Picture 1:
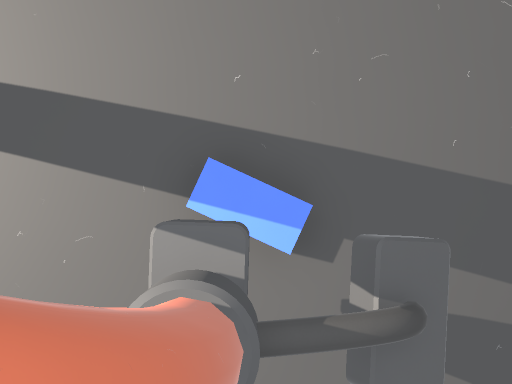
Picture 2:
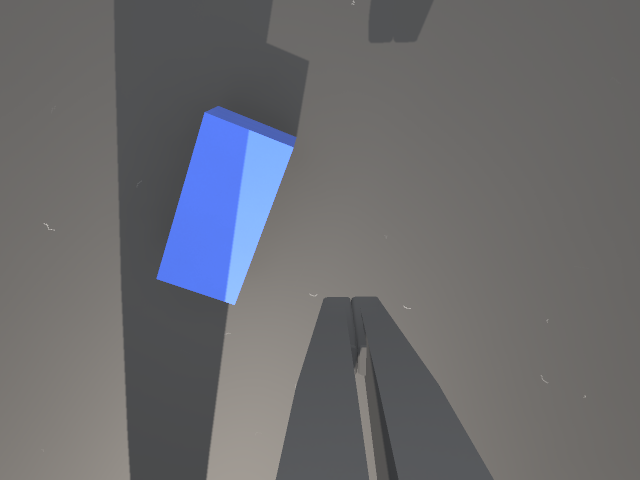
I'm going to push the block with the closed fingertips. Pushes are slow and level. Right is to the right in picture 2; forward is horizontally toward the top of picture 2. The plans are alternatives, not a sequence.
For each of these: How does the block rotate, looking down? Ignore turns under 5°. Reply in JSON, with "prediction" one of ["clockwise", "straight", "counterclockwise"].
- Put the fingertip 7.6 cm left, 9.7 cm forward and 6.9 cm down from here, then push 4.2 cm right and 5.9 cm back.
{"prediction": "clockwise"}
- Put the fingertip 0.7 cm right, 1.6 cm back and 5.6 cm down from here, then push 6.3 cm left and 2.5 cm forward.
{"prediction": "clockwise"}
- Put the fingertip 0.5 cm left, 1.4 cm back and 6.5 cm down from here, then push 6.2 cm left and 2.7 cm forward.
{"prediction": "clockwise"}
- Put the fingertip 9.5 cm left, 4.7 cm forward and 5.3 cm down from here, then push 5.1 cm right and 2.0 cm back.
{"prediction": "clockwise"}
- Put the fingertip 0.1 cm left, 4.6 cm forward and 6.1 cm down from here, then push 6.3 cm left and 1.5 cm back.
{"prediction": "counterclockwise"}
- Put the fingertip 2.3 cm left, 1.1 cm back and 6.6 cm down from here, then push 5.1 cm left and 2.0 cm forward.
{"prediction": "clockwise"}
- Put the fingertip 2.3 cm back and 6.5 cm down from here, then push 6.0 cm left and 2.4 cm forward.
{"prediction": "clockwise"}
